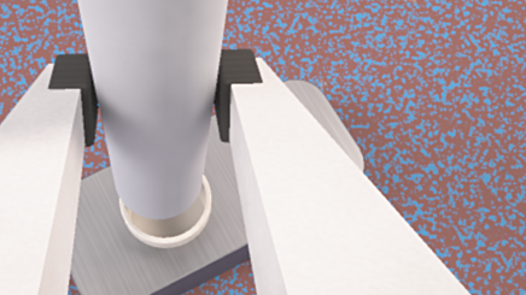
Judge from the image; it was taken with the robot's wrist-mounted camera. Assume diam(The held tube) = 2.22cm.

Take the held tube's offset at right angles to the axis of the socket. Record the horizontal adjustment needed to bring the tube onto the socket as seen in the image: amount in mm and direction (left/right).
1 mm right
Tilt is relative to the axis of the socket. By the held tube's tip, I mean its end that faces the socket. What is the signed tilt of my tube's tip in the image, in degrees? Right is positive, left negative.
-3°
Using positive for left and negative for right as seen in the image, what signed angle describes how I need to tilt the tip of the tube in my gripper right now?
-3°
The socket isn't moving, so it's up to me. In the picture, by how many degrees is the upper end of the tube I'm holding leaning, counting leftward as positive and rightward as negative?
-3°
